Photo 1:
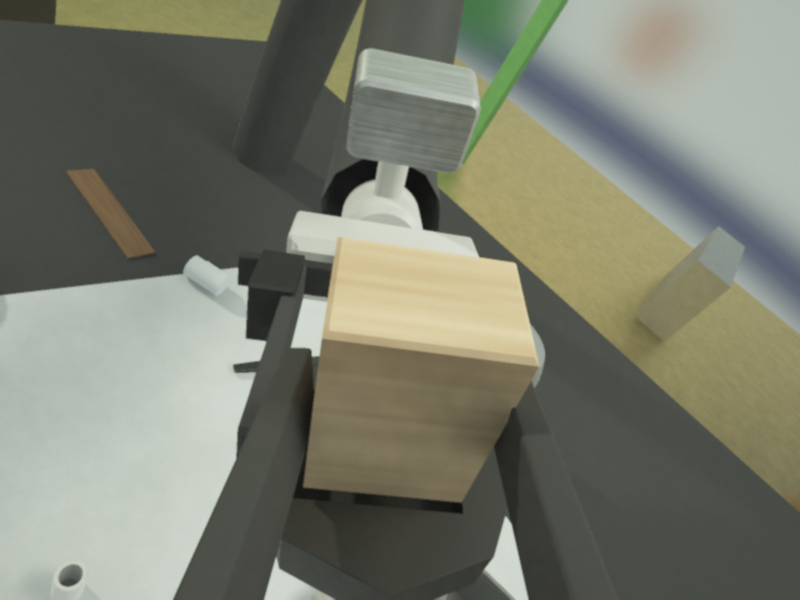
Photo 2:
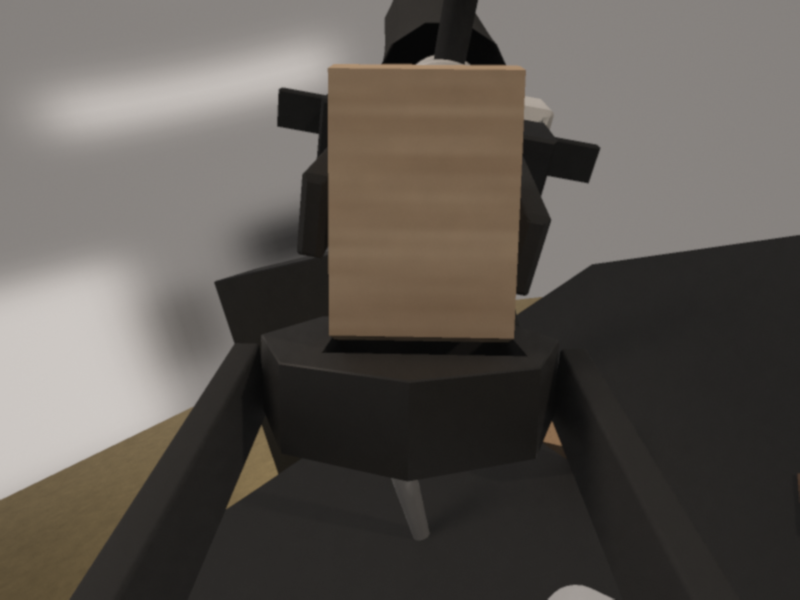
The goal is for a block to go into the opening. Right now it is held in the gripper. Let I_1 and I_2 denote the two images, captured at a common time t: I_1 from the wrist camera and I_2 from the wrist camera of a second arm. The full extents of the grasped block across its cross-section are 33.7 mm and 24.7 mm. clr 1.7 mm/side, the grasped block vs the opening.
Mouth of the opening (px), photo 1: (380, 447)
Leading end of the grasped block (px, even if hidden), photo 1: (384, 445)
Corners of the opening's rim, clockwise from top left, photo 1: (308, 389), (454, 406), (463, 514), (290, 498)
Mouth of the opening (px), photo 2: (422, 337)
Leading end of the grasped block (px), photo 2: (419, 328)
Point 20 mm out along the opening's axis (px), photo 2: (424, 239)
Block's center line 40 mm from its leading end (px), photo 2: (423, 126)
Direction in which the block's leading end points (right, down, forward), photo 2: [-0.01, 0.99, 0.14]
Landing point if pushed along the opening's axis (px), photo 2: (419, 337)
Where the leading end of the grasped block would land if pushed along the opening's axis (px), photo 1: (383, 449)
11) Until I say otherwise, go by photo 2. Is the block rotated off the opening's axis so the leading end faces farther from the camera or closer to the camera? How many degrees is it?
0°
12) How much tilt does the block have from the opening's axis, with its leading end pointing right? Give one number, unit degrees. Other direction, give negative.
0
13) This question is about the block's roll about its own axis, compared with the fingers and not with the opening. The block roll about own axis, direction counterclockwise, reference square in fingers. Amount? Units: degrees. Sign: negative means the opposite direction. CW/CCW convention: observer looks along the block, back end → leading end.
1
